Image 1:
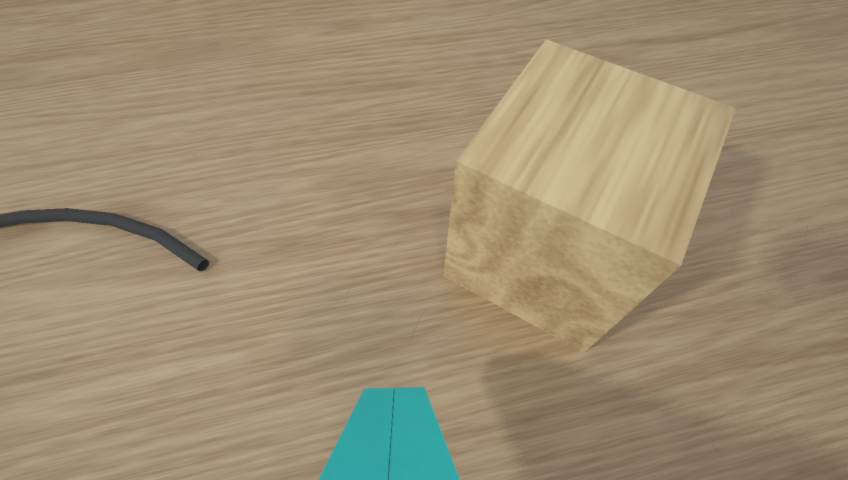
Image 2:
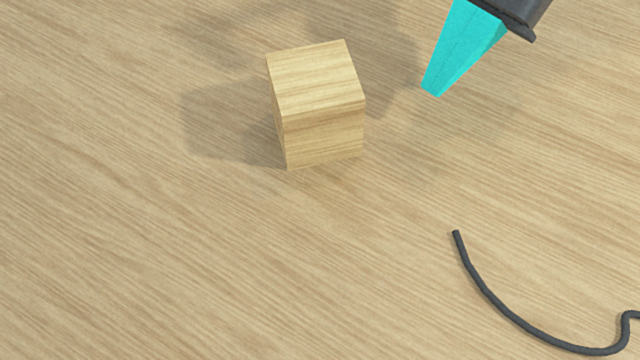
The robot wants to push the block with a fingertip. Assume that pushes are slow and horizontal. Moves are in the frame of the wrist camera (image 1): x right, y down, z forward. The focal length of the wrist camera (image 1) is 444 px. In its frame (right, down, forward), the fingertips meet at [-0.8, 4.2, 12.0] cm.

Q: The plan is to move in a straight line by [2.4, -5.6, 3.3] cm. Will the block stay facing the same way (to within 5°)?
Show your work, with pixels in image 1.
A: The push goes from [395, 396] to [471, 200].
In image 1, it goes mostly up.
The center of mass is at [566, 205]. Projected to the push's height, it's at [572, 192].
The push's line passes left of the center of mass.
Pushing up, left of the center of mass, turns it clockwise.
Answer: No
